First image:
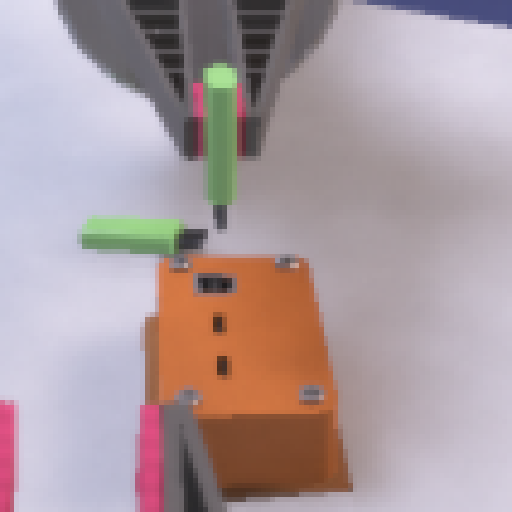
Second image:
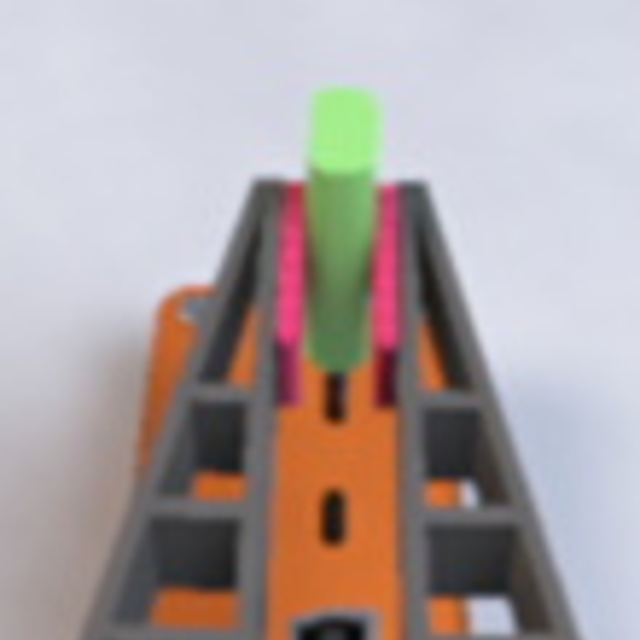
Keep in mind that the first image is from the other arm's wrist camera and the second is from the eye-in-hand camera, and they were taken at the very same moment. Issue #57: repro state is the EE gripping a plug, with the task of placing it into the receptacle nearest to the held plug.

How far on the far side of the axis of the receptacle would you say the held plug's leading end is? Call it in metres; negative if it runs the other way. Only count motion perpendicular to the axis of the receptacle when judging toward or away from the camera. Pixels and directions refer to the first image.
0.000

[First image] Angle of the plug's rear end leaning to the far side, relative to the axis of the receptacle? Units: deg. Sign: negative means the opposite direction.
0
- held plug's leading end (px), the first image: [219, 223]
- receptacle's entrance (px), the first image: [219, 323]
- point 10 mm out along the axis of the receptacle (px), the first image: [219, 283]
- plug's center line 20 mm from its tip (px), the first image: [220, 137]
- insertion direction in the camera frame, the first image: [-0.02, 0.89, 0.45]
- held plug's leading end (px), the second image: [335, 376]
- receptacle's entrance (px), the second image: [333, 517]
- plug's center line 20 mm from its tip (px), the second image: [339, 236]
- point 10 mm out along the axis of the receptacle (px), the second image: [333, 463]
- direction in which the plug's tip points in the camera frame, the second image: [-0.10, 0.81, 0.58]
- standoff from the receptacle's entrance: 0.025 m
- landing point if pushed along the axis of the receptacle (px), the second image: [333, 517]
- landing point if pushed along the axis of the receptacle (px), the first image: [219, 323]
